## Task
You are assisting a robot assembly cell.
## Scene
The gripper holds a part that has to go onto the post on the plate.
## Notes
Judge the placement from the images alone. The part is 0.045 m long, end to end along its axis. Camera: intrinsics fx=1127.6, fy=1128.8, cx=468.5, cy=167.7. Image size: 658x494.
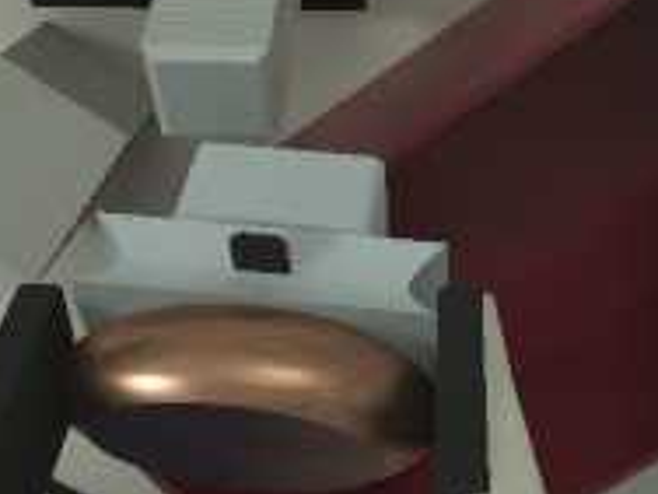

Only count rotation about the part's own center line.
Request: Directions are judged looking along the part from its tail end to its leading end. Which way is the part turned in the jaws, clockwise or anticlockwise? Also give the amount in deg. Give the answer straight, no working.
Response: 0°

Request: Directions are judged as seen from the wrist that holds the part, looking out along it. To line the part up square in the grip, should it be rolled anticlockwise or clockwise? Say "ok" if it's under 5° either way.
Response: ok
